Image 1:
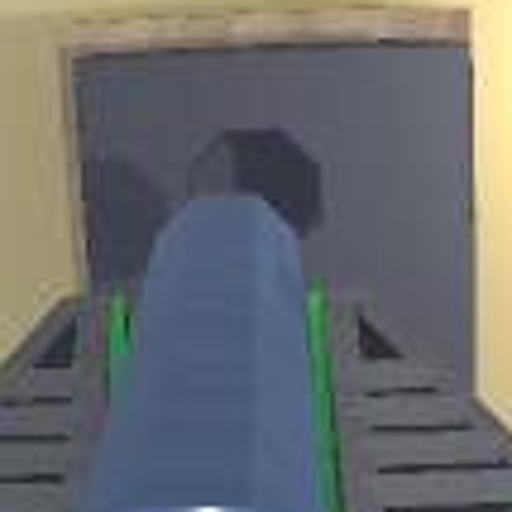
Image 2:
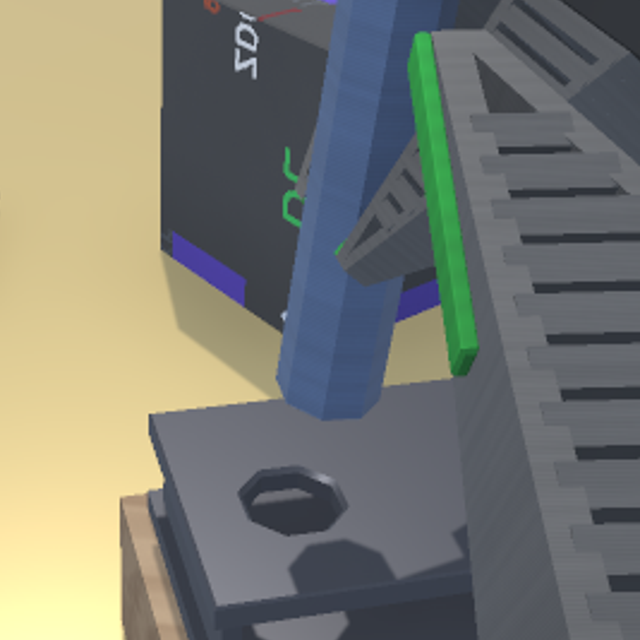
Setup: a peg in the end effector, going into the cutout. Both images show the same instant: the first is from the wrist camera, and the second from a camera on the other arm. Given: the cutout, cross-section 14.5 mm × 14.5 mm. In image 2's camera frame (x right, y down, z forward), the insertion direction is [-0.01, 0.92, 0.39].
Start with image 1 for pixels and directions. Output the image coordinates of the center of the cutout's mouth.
(254, 195)
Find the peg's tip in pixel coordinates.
(227, 259)
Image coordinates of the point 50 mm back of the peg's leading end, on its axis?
(209, 480)
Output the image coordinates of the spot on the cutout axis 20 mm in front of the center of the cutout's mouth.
(261, 225)
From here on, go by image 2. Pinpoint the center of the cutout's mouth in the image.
(292, 499)
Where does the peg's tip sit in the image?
(326, 393)
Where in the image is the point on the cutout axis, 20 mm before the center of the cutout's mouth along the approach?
(298, 389)
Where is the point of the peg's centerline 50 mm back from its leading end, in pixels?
(383, 79)
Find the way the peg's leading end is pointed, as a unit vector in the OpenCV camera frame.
[-0.10, 0.91, 0.41]
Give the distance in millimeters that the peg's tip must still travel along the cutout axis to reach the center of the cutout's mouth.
21.4 mm
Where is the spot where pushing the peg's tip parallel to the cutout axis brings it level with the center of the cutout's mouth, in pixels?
(319, 511)
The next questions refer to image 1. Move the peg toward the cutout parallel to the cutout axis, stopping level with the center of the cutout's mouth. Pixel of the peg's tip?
(225, 223)
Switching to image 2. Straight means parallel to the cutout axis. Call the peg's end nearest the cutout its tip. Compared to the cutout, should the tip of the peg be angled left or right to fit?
Right.
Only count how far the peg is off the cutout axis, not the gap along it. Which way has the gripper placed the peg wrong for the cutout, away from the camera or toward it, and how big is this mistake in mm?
Toward the camera, 2.4 mm.
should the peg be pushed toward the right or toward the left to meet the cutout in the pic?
toward the left
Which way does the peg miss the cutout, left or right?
right
